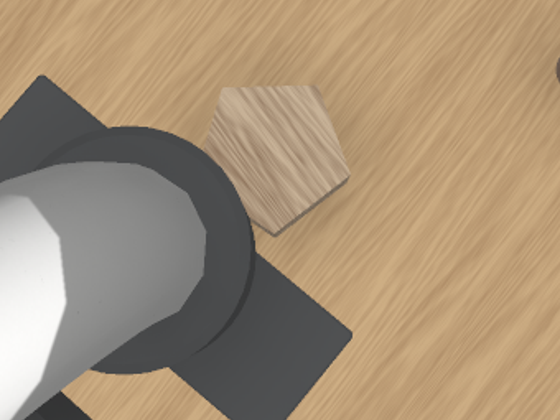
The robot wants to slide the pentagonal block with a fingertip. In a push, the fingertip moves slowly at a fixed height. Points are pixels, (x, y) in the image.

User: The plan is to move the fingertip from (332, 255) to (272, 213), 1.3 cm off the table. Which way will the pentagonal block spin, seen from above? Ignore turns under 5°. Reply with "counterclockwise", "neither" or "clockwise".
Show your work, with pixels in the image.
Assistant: In the image, it goes mostly left.
The center of mass is at (272, 156).
The push's line passes below the center of mass.
Pushing left, below the center of mass, turns it clockwise.
Answer: clockwise
